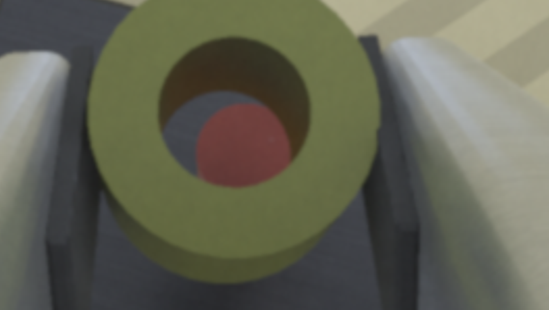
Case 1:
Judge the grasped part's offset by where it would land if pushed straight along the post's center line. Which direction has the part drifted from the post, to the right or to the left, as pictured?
It has drifted to the left.
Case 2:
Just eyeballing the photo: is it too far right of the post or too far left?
It's too far left.
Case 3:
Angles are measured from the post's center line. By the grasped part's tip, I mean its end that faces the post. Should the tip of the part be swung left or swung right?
It should be swung right.
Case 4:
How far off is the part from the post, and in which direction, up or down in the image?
1.9 mm down
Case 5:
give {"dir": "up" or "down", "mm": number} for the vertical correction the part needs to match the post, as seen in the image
{"dir": "up", "mm": 1.9}
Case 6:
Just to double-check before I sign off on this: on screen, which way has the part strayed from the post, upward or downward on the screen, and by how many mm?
Downward, 1.9 mm
